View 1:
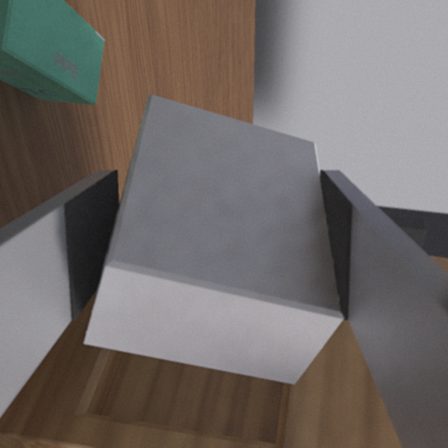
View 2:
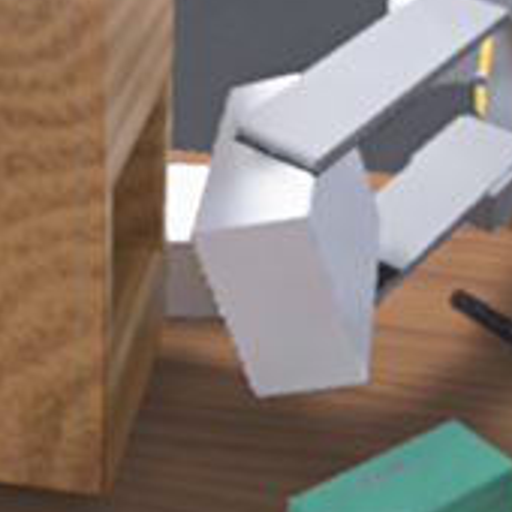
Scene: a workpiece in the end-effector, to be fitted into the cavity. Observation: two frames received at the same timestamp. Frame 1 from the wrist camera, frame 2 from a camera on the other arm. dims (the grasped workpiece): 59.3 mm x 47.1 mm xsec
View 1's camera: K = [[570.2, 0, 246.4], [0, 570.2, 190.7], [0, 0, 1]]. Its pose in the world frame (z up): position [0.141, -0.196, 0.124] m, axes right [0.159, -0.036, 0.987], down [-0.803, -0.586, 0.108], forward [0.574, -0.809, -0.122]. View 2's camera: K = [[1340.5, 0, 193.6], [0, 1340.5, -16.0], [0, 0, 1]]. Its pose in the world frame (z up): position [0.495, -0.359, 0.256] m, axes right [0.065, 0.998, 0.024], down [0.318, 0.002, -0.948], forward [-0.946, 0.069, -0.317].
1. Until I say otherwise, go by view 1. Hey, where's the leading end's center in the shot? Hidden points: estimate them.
[200, 265]

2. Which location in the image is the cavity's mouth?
[205, 323]

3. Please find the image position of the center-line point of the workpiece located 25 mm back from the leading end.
[231, 195]

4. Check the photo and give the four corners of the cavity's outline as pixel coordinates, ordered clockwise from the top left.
[153, 238], [299, 256], [275, 440], [84, 408]

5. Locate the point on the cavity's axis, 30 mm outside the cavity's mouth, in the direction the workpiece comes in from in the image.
[199, 250]

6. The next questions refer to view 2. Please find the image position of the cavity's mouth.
[140, 224]

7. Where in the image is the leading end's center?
[240, 235]

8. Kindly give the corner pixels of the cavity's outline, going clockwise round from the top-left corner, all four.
[165, 86], [162, 250], [112, 380], [113, 191]

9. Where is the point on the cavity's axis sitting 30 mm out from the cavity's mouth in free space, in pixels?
[262, 237]

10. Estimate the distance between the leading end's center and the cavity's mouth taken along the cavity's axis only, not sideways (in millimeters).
24.7 mm

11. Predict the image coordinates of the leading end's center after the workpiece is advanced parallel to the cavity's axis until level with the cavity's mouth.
[140, 224]

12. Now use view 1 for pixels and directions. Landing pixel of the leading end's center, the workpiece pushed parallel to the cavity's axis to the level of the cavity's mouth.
[205, 323]

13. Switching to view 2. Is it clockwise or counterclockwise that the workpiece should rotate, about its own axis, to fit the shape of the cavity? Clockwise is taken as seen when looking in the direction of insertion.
clockwise

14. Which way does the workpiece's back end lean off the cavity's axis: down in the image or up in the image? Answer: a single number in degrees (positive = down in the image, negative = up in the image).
-15

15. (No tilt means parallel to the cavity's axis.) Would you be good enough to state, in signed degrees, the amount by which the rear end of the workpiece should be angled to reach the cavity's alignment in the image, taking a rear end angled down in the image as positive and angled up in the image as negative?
+15°

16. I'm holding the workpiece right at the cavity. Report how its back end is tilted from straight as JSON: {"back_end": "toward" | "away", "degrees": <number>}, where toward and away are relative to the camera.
{"back_end": "toward", "degrees": 13}

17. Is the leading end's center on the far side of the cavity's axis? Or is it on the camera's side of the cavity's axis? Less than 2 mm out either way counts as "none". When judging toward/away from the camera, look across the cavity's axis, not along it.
none

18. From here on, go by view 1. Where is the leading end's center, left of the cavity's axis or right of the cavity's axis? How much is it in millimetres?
0.0 mm
